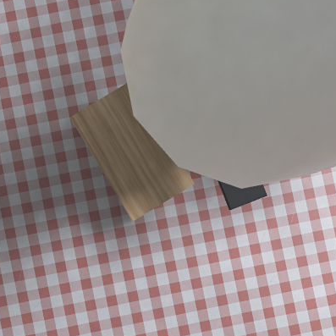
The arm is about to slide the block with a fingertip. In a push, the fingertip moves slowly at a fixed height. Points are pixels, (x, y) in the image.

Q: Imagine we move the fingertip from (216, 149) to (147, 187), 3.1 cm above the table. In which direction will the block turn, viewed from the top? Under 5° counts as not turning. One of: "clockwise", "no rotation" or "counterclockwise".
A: clockwise
